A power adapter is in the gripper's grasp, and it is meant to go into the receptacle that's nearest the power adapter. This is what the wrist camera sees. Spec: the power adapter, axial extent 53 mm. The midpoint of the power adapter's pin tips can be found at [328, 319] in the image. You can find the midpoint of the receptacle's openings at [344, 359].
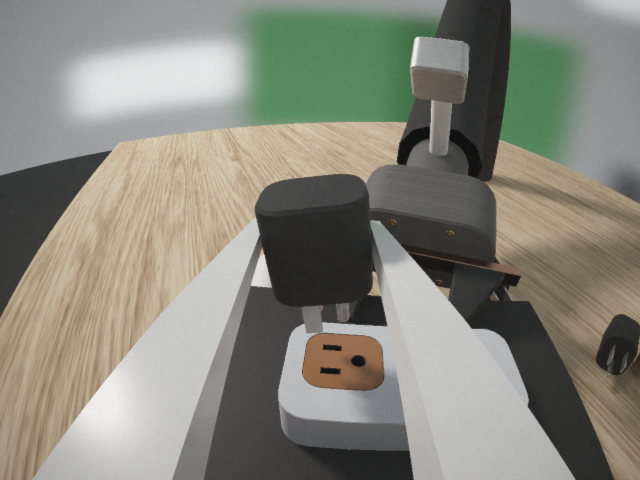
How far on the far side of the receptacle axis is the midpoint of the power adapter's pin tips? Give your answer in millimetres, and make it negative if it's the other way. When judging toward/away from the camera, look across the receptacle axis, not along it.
5.4
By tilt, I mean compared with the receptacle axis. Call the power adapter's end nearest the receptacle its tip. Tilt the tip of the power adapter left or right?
Left
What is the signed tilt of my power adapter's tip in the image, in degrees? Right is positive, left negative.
8°
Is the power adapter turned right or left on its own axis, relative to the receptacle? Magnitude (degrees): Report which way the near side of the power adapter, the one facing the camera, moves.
4 degrees right
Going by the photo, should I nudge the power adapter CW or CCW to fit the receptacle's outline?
Nudge it 4° CW.
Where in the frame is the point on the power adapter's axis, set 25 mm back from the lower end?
[321, 266]
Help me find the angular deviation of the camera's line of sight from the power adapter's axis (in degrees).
47
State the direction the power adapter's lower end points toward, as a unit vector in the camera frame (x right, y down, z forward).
[0.11, 0.87, 0.48]
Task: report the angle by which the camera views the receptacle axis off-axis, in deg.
40
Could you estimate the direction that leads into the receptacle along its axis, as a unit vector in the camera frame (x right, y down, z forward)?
[-0.03, 0.87, 0.49]
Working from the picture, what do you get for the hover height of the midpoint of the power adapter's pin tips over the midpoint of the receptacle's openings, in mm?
16.8
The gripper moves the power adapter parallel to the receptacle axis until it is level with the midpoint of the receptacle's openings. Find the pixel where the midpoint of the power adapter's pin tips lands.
[326, 348]
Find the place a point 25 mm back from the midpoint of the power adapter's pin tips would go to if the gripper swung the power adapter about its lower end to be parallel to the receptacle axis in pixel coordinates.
[331, 266]
